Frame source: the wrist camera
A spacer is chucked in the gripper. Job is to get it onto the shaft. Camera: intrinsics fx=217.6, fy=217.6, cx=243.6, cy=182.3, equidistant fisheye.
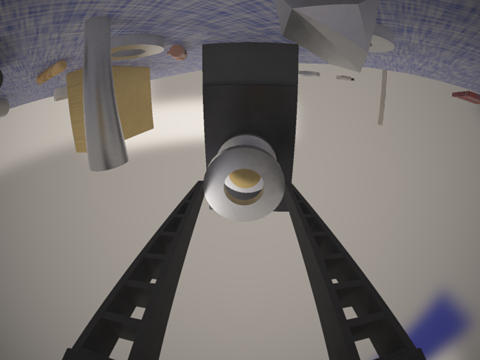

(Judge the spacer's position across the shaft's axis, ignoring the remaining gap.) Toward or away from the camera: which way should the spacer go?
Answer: Away from the camera
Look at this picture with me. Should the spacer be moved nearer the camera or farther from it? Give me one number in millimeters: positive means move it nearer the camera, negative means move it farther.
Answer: -3.1 mm
